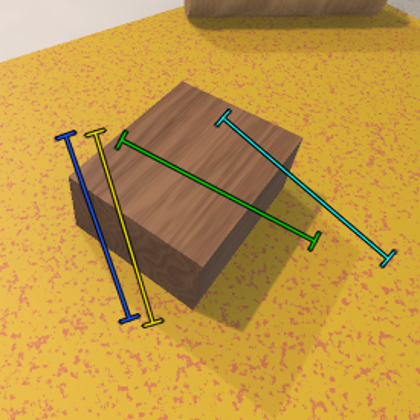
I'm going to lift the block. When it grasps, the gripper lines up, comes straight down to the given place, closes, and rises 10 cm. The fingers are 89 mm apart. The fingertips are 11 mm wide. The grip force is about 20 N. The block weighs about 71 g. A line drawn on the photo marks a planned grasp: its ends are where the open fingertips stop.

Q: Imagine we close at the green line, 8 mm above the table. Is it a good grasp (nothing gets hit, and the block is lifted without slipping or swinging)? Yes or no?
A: Yes
